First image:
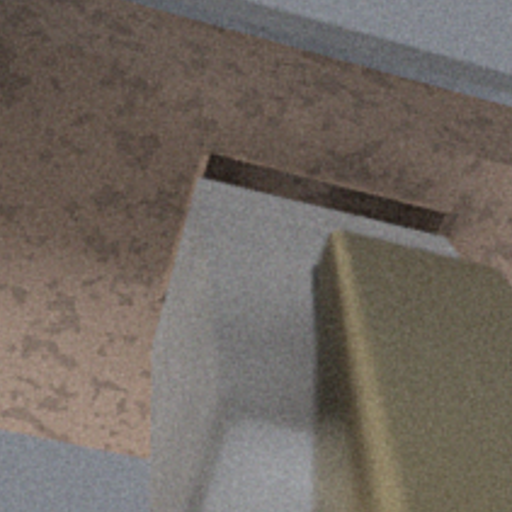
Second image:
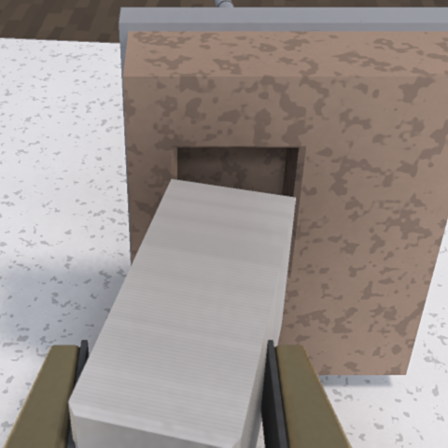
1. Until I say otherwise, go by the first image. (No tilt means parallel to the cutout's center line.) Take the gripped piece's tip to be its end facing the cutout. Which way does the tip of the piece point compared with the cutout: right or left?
Left
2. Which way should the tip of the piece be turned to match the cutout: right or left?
Right
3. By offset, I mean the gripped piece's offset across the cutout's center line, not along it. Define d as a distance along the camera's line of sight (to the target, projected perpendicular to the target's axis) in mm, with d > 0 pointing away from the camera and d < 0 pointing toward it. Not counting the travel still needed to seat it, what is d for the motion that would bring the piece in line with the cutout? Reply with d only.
1.6
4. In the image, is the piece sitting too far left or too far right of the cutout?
Left
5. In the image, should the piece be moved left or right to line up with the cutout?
Right
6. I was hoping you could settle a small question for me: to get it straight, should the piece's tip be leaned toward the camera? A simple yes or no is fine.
Yes
